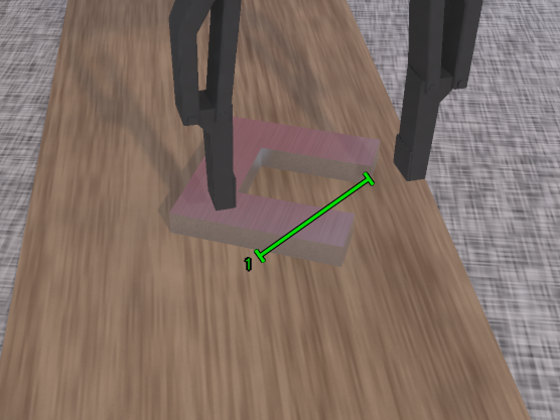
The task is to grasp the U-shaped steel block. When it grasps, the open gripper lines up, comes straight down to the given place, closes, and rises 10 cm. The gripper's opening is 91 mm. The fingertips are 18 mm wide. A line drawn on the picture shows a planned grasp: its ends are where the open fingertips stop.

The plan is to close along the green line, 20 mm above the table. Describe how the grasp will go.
The fingers miss it, and close on air.
